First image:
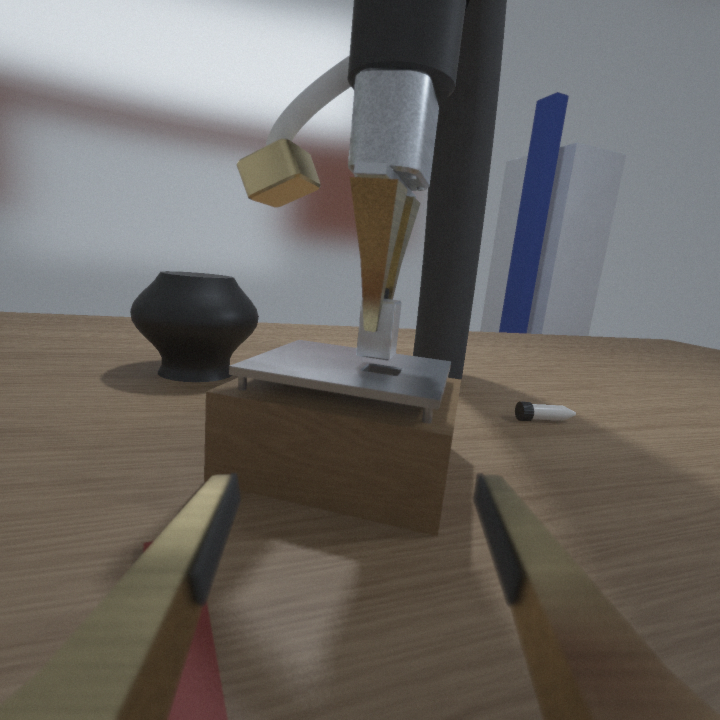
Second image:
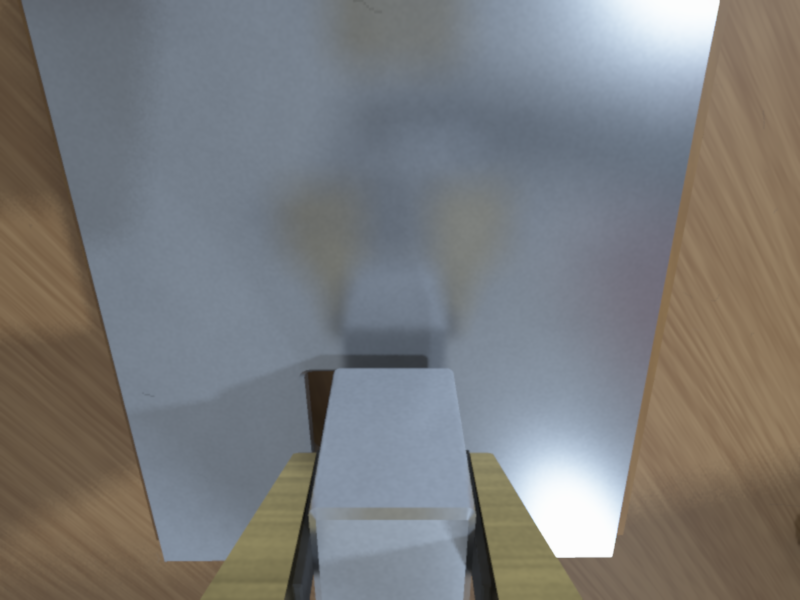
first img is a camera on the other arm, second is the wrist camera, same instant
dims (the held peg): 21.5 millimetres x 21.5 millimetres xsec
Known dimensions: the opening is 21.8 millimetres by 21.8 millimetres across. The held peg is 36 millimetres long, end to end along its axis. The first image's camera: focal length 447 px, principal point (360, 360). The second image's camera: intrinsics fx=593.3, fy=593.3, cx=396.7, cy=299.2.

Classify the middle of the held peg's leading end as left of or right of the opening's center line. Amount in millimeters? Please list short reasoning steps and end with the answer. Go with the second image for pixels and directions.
Leading end at (393, 414), opening at (361, 419)
Gap along the axis ≈ 6.7 mm
Pushed straight in, it lands at (394, 393)
Its miss has a component of 31.6 px right
Scale that way ≈ 4.99 px/mm
Offset = 31.6 / 4.99 = 6.3 mm
Answer: right, 6.3 mm
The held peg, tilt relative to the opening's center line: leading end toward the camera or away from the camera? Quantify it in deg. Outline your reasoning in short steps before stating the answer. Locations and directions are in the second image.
If it were straight, the held peg would be seen about 36° from end-on
It's seen about 36° from end-on
Its back end leans 36 - 36 = 0°
Answer: 0 deg
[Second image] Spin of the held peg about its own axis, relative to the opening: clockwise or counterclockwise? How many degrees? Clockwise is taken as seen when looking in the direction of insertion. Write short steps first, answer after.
Across its leading end, its midline runs from (342, 414) to (445, 414)
Matched to the opening, that would run from (342, 414) to (445, 413)
So it's rolled about 1° clockwise
Answer: clockwise, 1 deg
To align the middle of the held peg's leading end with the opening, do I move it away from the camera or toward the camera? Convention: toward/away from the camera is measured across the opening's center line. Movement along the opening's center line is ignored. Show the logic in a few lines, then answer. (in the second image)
The second image: leading end at (393, 414), opening at (361, 419)
The first image: leading end at (376, 355), opening at (382, 369)
Let g be the gap along the axis, d the offset away from the second image's camera, and s the offset to the right in the second image
s ≈ 6.3 mm
In the second image it looks -1.4 mm out along the axis: 0.6 g + 0.8 d - 0.03 s = -1.4
In the first image it looks 8.3 mm out along the axis: 0.97 g - 0.06 d + 0.22 s = 8.3
Solving: g = 6.7 mm, d = -6.6 mm
Answer: away
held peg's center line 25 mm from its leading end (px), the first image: (380, 316)
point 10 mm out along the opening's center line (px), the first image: (383, 353)
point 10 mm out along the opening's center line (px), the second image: (358, 451)
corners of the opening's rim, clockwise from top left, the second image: (302, 374), (414, 372), (414, 460), (311, 462)
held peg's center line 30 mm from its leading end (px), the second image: (392, 541)
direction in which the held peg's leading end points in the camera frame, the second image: [0.00, -0.43, 0.90]
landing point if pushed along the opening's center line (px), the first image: (375, 365)
